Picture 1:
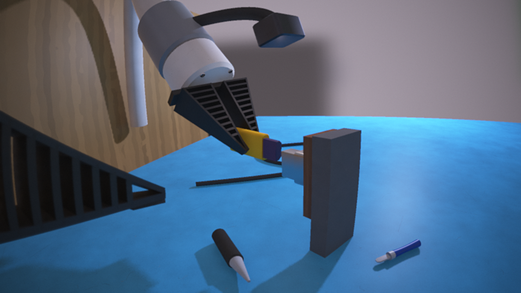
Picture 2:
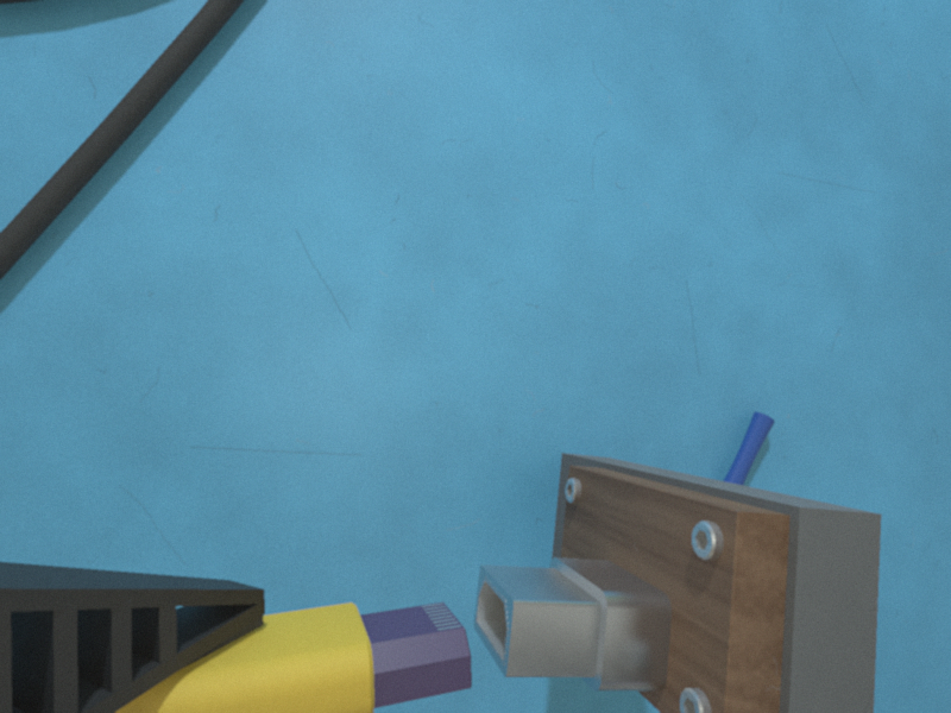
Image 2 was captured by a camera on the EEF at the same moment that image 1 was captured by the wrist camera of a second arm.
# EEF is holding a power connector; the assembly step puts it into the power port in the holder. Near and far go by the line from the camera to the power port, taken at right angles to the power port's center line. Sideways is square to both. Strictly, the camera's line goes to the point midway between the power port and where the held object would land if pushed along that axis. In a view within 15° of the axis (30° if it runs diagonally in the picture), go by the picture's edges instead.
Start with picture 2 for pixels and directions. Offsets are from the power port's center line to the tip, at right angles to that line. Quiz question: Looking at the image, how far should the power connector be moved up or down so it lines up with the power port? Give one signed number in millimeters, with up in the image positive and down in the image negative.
+4 mm
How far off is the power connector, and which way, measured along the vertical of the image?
4 mm toward the bottom
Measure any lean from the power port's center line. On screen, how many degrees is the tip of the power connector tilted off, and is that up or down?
10°, up
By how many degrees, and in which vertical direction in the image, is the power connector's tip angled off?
10° up
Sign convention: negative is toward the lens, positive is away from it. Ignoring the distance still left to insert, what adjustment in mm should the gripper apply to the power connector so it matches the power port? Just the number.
8
